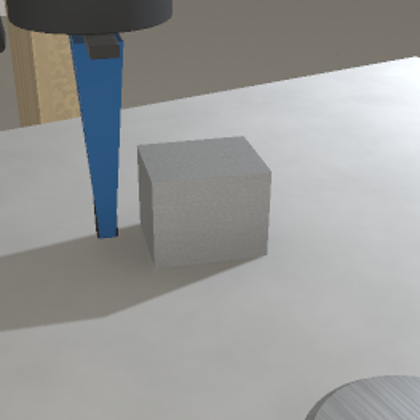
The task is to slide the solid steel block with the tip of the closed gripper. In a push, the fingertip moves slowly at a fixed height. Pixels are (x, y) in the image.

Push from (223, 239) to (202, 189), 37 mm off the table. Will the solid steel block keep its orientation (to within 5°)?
Yes.
